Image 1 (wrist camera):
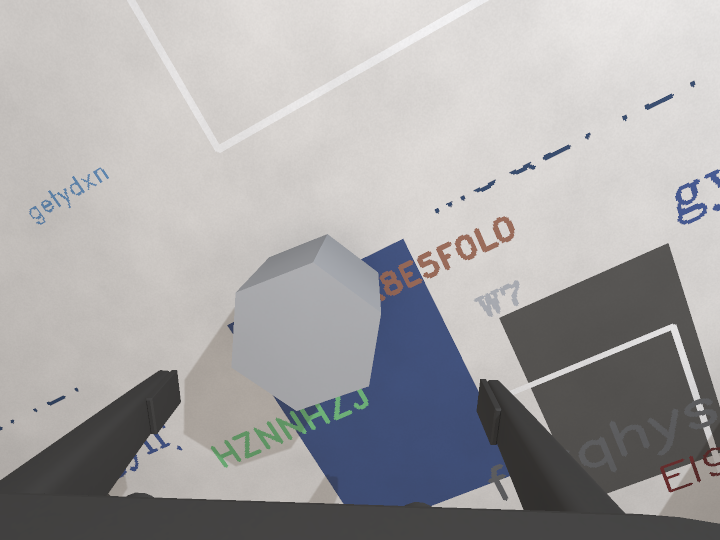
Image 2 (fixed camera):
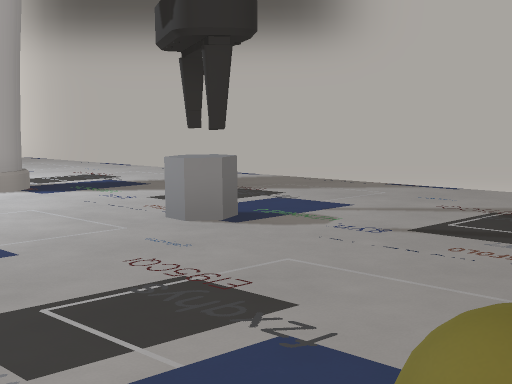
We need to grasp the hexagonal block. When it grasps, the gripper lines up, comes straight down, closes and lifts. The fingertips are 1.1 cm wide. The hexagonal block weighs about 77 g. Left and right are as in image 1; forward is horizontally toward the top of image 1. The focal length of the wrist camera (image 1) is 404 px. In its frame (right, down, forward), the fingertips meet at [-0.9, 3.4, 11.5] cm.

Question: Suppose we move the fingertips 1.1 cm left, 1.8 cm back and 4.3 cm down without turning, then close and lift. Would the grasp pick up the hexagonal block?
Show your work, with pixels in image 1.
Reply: Open fingertips: [205, 364] and [418, 370]
Their height above the table: 2.2 cm
Way in: clear.
The fingers overlap it by 2.3 cm from their tips.
They meet a corner or a slope.
That's too steep for friction to hold.
Answer: No

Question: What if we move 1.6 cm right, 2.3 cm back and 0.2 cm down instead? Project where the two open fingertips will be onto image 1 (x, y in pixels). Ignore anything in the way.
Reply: [242, 448] and [522, 457]

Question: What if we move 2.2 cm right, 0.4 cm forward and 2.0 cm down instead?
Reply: [270, 341] and [531, 348]

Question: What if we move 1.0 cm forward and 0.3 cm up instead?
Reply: [170, 358] and [483, 367]

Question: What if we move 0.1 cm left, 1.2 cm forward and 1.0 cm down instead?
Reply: [187, 333] and [470, 341]

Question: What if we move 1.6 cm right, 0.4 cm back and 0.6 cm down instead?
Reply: [243, 387] and [525, 395]

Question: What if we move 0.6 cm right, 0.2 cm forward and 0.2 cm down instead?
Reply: [202, 374] and [497, 383]

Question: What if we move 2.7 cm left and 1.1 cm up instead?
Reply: [58, 408] and [385, 418]
